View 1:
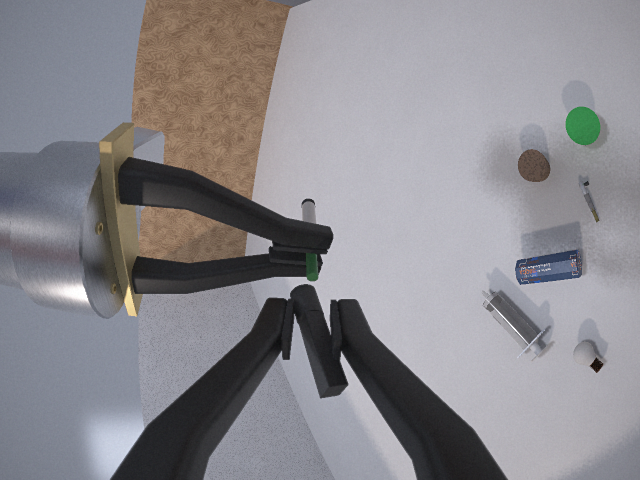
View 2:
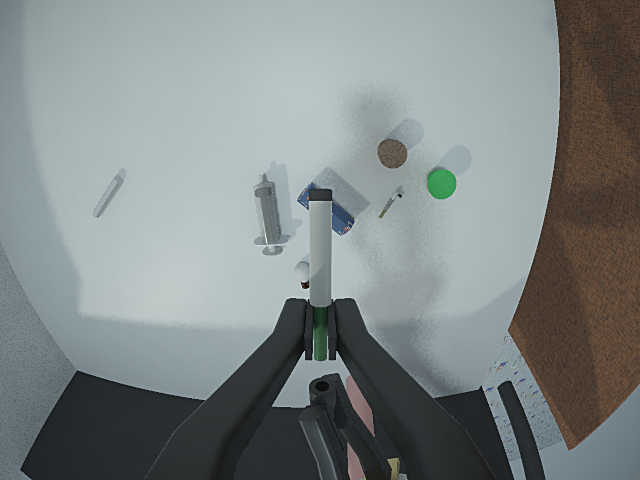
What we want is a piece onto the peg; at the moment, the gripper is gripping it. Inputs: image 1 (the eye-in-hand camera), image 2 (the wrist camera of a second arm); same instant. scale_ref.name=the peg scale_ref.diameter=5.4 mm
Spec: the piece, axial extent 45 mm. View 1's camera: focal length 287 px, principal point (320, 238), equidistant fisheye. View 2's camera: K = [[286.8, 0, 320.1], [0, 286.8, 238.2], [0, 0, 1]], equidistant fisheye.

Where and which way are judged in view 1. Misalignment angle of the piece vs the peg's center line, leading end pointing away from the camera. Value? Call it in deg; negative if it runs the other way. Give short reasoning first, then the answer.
Leading end at (302, 292)
30 mm back along its center line: (321, 354)
If it were straight, that would be at (304, 355)
The difference has a component of 1.9 px away from the camera
At about 1.4 px/mm, that's 1.9 / 1.4 = 1.4 mm
Its tail end leans asin(1.4 / 30) = 3° that way, so its leading end points toward the camera
=> -3
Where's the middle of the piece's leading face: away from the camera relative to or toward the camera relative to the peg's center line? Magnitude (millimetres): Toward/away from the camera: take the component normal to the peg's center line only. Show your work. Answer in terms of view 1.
View 1: leading end at (302, 292), peg at (312, 277)
View 2: leading end at (322, 386), peg at (320, 357)
Let g be the gap along the axis, d the offset away from view 1's camera, and s the offset to the right in view 1
s ≈ -4.6 mm
In view 1 it looks 6.1 mm out along the axis: 0.7 g + 0.71 d + 0.02 s = 6.1
In view 2 it looks 11.9 mm out along the axis: 0.85 g - 0.15 d - 0.5 s = 11.9
Solving: g = 10.9 mm, d = -2.1 mm
=> Toward, 2.1 mm
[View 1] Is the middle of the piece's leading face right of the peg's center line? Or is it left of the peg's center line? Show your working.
Leading end at (302, 292), peg at (312, 277)
Gap along the axis ≈ 10.9 mm
Pushed straight on, it lands at (302, 274)
Its miss has a component of 10.3 px left
Scale that way ≈ 2.24 px/mm
Offset = 10.3 / 2.24 = 4.6 mm
=> Left
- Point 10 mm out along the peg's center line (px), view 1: (313, 293)
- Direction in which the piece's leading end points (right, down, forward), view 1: [-0.26, -0.61, 0.75]
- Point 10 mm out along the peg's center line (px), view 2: (320, 377)
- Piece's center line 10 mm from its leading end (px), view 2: (322, 400)
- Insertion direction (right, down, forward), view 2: [0.00, -0.99, -0.13]
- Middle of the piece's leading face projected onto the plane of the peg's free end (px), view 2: (322, 364)
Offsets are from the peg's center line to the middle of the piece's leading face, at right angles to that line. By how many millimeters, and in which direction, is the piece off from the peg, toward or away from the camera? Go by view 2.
5.0 mm toward the camera
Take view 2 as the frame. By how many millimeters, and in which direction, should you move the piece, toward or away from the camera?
5.0 mm away from the camera
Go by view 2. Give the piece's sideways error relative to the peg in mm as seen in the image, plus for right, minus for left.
+0.7 mm
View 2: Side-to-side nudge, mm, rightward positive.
-0.7 mm
